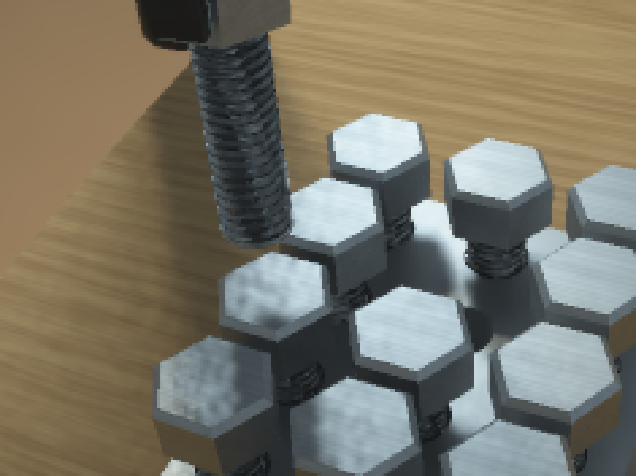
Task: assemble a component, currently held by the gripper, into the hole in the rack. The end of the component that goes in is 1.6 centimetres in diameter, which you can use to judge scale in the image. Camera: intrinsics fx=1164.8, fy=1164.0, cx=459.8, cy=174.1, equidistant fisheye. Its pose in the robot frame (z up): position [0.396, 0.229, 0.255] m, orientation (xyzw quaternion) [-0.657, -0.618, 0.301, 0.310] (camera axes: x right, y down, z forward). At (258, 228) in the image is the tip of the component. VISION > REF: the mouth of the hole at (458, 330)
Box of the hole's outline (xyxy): [423, 306, 493, 356]
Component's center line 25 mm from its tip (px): (242, 128)
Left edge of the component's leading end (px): (224, 231)
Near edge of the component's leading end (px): (257, 248)
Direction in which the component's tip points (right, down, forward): [0.03, 0.83, 0.56]
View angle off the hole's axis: 44 degrees
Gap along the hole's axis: 45.6 mm
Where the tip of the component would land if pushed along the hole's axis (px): (283, 371)
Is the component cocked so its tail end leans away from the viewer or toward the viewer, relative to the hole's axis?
Away
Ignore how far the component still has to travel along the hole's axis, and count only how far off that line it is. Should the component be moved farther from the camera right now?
Yes
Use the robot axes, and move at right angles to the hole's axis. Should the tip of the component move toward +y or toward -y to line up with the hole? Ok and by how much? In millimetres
+y, 42.5 mm
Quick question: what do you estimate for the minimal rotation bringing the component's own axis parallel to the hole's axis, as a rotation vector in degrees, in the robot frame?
[-1, 5, 0]
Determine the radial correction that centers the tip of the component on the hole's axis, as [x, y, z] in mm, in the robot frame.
[-10.9, 42.5, 0.0]
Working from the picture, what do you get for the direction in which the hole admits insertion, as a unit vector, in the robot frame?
[0.00, 0.00, -1.00]
